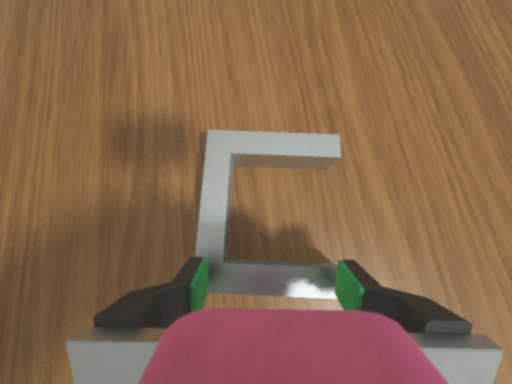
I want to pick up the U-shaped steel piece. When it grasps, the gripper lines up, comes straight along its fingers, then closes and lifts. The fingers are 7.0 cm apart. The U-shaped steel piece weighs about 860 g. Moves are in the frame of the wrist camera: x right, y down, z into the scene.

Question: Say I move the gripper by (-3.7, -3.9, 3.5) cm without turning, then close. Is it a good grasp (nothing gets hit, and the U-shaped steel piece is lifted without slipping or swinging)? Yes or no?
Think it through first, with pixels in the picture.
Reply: Open fingertips: (168, 199) and (265, 201)
Their height above the table: 1.0 cm
Way in: clear.
The fingers overlap it by 2.1 cm from their tips.
Width at the pads: 1.6 cm
Once gripped, the pads press on it head-on.
Weight: about 860 g
Center of mass: (255, 208)
The pads can hold that.
Answer: Yes
